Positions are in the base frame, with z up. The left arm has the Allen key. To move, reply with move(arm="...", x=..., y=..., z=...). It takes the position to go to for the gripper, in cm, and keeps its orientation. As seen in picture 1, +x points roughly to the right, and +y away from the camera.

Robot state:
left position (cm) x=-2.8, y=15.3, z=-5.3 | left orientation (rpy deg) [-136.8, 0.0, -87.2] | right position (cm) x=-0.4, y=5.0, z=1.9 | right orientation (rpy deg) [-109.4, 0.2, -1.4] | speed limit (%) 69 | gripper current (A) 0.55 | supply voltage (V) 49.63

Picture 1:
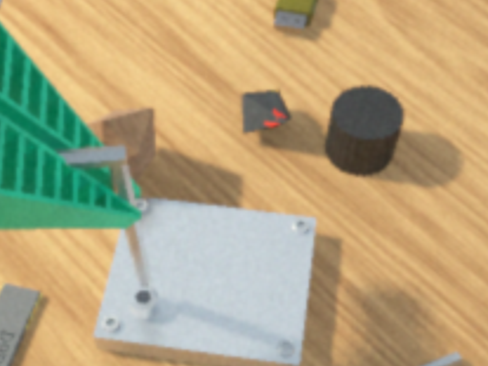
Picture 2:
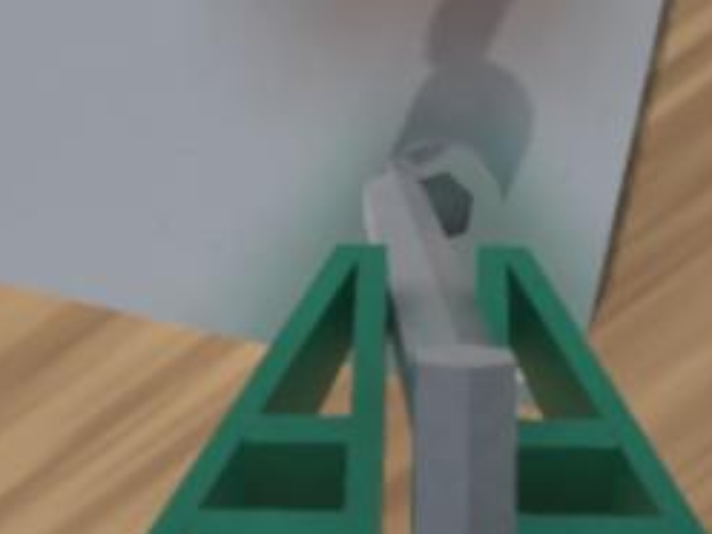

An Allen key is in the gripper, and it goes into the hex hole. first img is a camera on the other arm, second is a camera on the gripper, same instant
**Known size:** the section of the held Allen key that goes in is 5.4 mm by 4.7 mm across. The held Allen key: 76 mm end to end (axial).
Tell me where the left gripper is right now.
x=-2.8, y=15.3, z=-5.3

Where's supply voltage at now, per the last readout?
49.63 V
